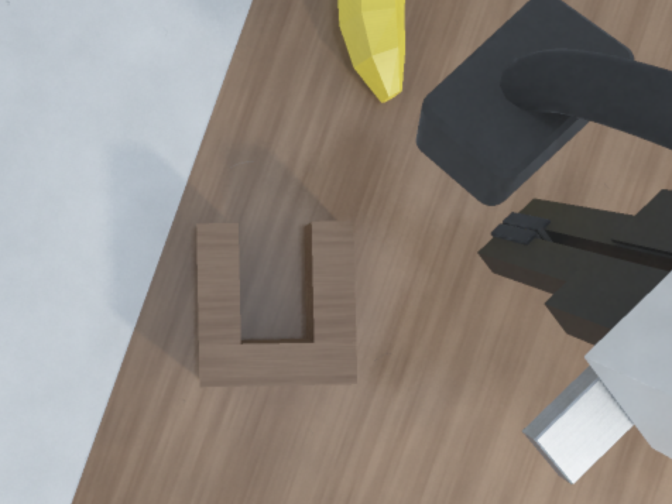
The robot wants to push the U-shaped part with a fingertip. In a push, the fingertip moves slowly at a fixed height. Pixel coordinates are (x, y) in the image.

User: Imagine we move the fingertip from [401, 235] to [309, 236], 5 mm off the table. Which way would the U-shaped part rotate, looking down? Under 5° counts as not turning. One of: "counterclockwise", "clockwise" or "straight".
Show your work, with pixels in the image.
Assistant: In the image, it goes mostly left.
The center of mass is at [274, 313].
The push's line passes above the center of mass.
Pushing left, above the center of mass, turns it counterclockwise.
Answer: counterclockwise
